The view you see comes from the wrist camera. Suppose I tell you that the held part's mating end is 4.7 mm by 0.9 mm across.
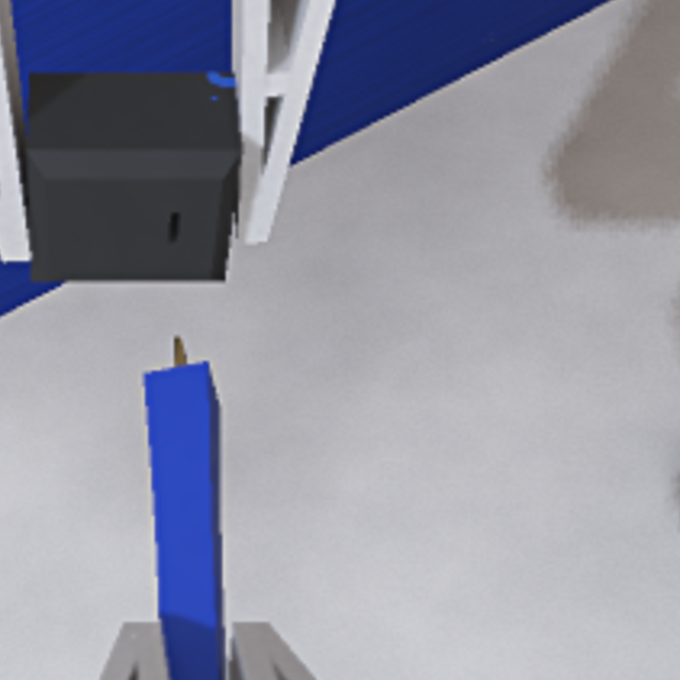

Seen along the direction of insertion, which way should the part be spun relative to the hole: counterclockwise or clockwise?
It should be spun clockwise.

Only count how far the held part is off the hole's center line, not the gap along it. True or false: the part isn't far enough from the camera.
False
